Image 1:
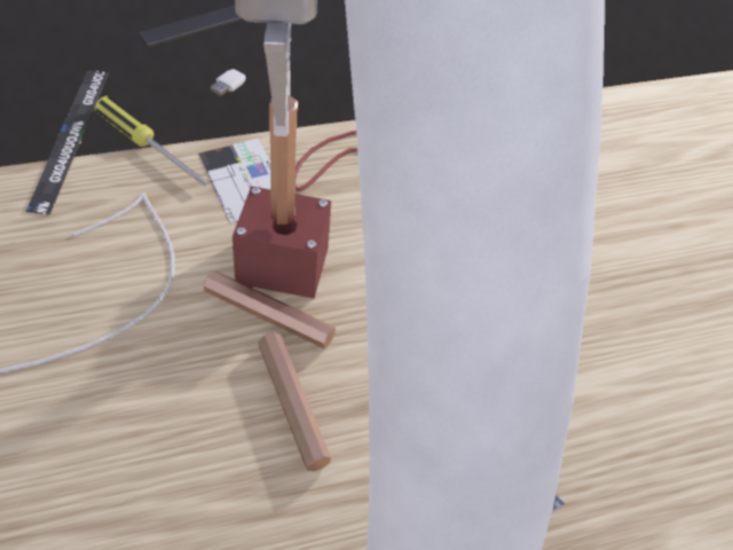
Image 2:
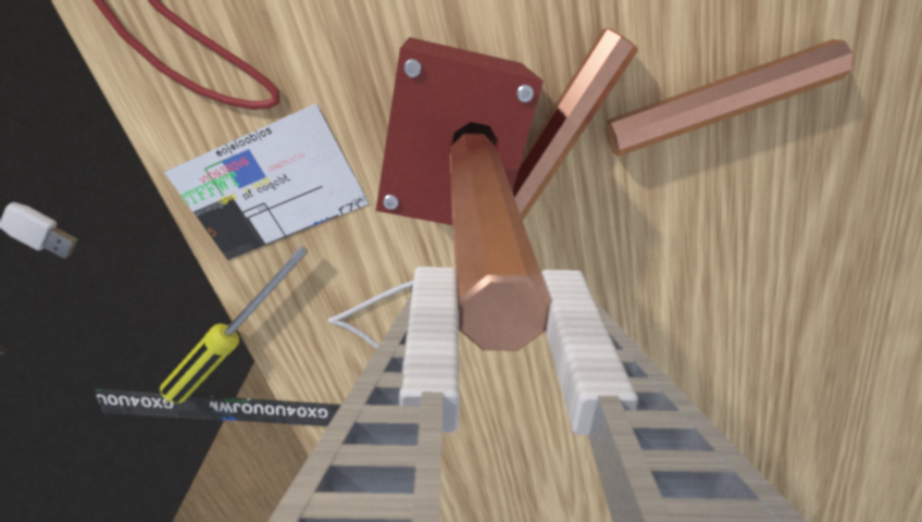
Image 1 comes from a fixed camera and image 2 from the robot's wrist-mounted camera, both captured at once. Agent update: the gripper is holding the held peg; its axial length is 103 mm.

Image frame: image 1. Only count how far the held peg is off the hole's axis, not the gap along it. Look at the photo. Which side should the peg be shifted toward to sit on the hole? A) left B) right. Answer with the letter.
B
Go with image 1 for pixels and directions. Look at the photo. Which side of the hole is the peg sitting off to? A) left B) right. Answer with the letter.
A
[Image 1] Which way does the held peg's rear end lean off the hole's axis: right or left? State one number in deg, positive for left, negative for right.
0
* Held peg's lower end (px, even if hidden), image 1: [282, 216]
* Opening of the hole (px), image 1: [284, 225]
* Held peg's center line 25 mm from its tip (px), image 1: [283, 191]
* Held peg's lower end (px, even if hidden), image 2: [473, 156]
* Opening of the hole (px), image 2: [474, 146]
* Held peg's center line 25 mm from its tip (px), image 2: [477, 178]
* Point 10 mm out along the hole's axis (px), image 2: [476, 153]
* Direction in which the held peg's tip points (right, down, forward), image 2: [-0.02, -0.48, 0.88]
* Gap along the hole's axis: 9.0 mm
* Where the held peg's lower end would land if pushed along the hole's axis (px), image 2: [471, 149]
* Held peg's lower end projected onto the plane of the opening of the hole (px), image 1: [282, 224]
